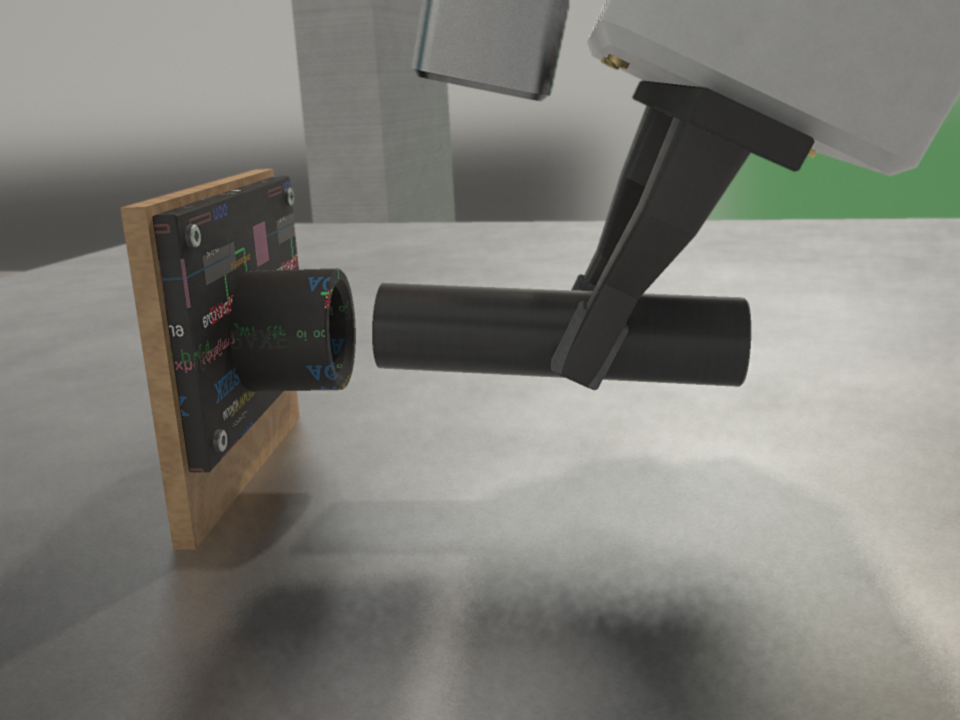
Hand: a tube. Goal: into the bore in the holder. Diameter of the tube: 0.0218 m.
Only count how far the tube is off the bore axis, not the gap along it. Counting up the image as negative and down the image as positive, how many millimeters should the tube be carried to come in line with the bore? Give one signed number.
+1 mm

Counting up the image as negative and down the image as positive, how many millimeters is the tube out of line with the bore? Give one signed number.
-1 mm

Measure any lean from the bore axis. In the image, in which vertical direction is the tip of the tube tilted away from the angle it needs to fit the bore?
Up
